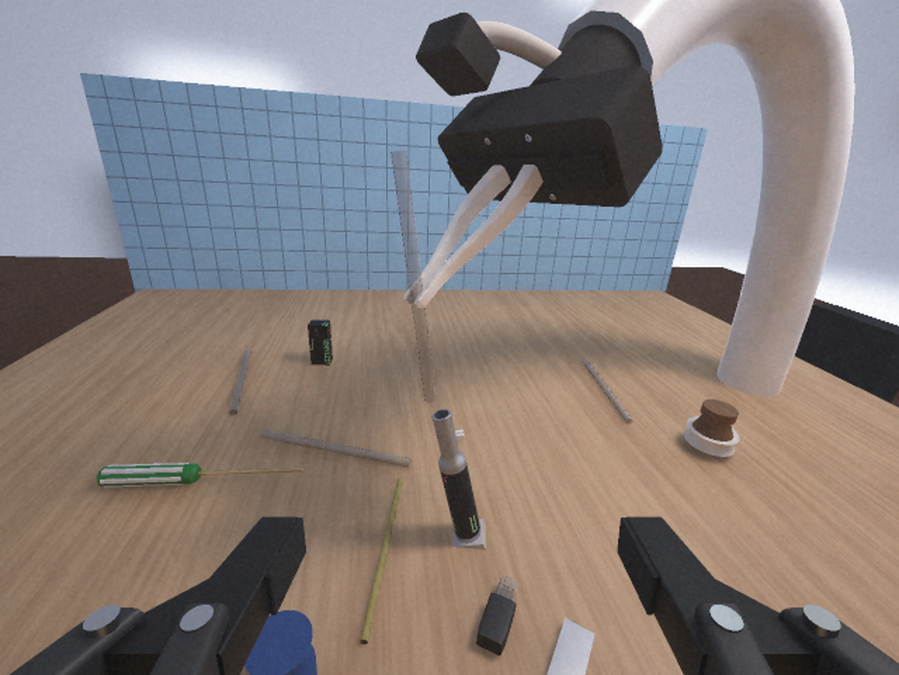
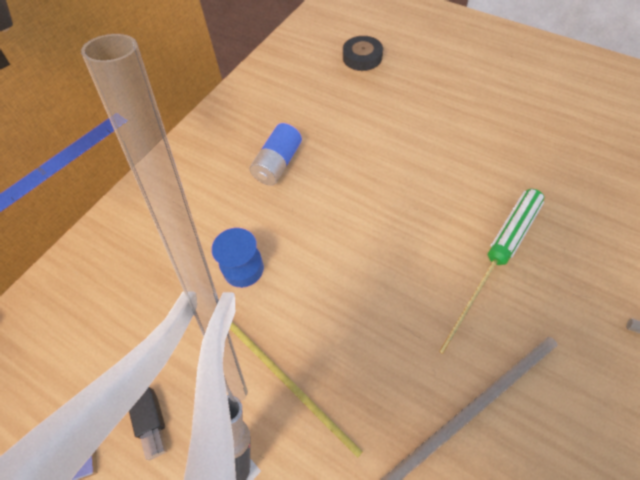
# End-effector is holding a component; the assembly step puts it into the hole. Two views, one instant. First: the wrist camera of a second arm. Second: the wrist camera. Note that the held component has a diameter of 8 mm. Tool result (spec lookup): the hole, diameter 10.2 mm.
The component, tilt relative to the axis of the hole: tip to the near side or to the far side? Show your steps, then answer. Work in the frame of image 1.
If it were straight, the component would be seen about 60° from end-on
It's seen about 56° from end-on
Its tail end leans 60 - 56 = 4° to the near side, so its tip points to the far side
=> far side

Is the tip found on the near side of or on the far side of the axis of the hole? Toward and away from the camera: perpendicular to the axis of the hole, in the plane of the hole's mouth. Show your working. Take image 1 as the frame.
Image 1: tip at (430, 399), hole at (441, 414)
Image 2: tip at (238, 392), hole at (227, 409)
Let g be the gap along the axis, d the offset away from image 1's camera, and s the offset to the right in image 1
s ≈ -4.8 mm
In image 1 it looks 11.1 mm out along the axis: 0.84 g + 0.53 d + 0.01 s = 11.1
In image 2 it looks 5.7 mm out along the axis: 0.34 g - 0.67 d - 0.67 s = 5.7
Solving: g = 11.8 mm, d = 2.3 mm
=> far side

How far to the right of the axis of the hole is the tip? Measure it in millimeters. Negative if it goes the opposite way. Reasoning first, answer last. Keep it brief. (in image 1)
Tip at (430, 399), hole at (441, 414)
Gap along the axis ≈ 11.7 mm
Pushed straight in, it lands at (433, 414)
Its miss has a component of 7.3 px left
Scale that way ≈ 1.51 px/mm
Offset = 7.3 / 1.51 = 4.8 mm
=> -4.8

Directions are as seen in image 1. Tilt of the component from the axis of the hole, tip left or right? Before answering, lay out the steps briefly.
Tip at (430, 399)
50 mm back along its center line: (421, 330)
If it were straight, that would be at (413, 329)
The difference has a component of 7.2 px right
At about 1.65 px/mm, that's 7.2 / 1.65 = 4.4 mm
Its tail end leans asin(4.4 / 50) = 5° that way, so its tip points left
=> left
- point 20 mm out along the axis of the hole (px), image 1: (435, 388)
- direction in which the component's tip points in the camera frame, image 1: [0.08, 0.90, 0.42]
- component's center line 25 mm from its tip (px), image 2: (229, 369)
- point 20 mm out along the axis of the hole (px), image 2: (225, 391)
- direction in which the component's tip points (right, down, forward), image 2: [-0.02, 0.60, 0.80]
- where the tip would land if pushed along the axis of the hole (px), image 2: (238, 402)

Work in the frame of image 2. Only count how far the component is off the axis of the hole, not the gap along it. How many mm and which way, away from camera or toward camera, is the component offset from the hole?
2.0 mm away from the camera.

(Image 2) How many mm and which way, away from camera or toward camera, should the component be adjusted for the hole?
2.0 mm toward the camera.
